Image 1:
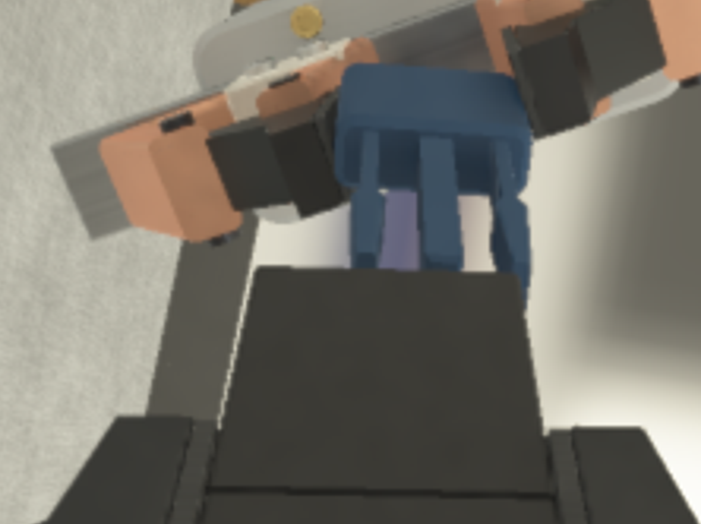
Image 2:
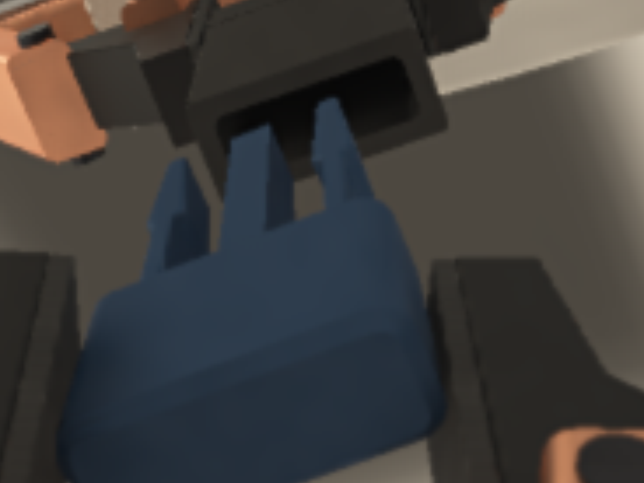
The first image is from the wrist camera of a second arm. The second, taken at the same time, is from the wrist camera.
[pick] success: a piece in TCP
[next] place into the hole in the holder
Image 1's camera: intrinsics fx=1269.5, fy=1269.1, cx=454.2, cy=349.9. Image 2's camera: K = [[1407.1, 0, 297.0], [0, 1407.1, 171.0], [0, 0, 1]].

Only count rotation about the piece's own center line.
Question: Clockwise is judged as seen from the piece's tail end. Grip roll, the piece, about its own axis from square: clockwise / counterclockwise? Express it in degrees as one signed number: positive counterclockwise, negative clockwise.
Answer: 24
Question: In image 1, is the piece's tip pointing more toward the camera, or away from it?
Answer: toward
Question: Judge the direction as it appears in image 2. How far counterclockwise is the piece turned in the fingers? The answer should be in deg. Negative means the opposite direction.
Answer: 24
